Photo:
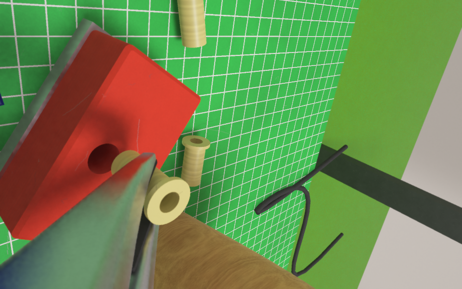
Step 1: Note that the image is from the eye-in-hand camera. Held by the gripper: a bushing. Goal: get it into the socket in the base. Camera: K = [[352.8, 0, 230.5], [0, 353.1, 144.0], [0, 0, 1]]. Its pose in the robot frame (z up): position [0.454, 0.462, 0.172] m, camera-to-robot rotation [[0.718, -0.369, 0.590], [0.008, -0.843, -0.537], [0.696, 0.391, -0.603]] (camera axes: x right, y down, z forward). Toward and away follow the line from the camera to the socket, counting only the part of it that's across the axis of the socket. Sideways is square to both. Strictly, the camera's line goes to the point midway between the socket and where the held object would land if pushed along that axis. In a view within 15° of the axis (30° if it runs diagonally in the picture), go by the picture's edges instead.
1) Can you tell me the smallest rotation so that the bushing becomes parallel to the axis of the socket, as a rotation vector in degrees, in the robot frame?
[0, 1, 0]
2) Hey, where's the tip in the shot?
[126, 165]
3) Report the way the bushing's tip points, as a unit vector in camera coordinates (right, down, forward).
[-0.68, -0.40, 0.61]
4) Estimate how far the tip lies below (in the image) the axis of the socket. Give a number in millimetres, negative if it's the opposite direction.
-3.6
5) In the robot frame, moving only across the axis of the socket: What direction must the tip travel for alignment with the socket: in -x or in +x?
-x
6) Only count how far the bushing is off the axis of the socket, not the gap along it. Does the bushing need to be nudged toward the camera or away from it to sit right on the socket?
Toward it
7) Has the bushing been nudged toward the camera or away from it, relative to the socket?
Away from it
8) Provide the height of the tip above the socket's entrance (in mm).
9.7 mm
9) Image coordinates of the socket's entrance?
[104, 159]
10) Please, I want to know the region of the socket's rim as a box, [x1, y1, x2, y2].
[87, 143, 119, 174]
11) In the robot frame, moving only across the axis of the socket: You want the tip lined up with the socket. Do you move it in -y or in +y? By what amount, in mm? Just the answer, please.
-y, 0.1 mm
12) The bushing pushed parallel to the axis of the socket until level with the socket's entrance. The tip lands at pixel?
[113, 154]
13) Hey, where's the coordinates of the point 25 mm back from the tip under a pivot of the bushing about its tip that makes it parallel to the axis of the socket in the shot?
[165, 197]
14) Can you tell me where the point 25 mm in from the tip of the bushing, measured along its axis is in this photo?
[164, 198]
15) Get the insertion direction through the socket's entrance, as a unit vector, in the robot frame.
[0.00, 0.00, -1.00]
